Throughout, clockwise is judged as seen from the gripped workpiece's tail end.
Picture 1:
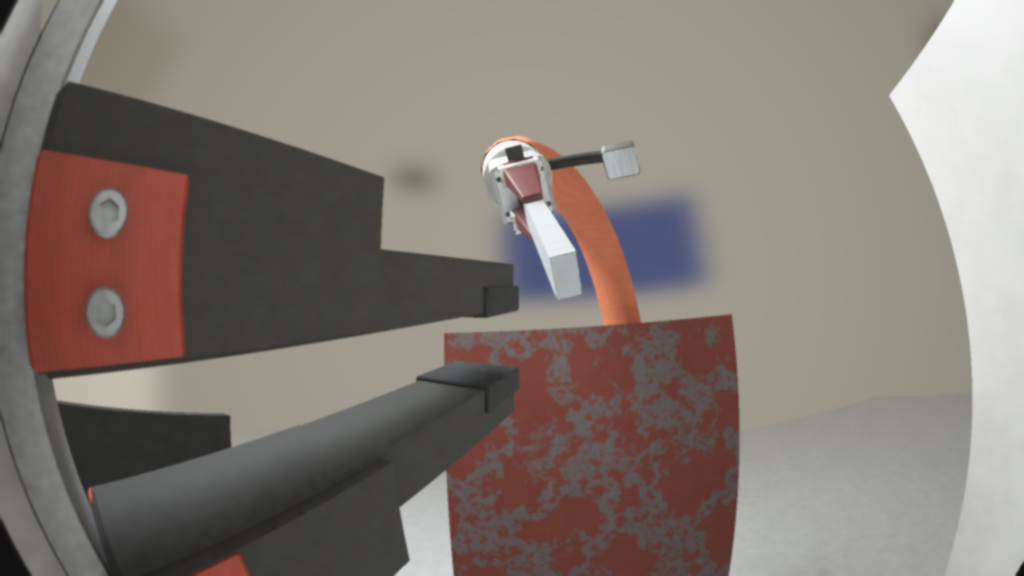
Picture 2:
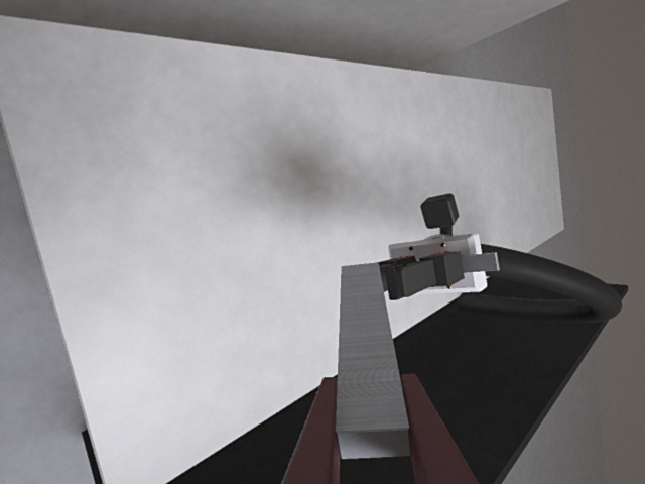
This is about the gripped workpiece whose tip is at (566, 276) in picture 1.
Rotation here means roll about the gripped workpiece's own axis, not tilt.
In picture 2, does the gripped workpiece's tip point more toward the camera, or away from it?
away
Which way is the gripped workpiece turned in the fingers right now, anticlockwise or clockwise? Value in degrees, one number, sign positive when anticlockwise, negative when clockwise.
2.2
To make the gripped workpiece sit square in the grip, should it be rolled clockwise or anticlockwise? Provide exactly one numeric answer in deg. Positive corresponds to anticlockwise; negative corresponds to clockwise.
-2.2
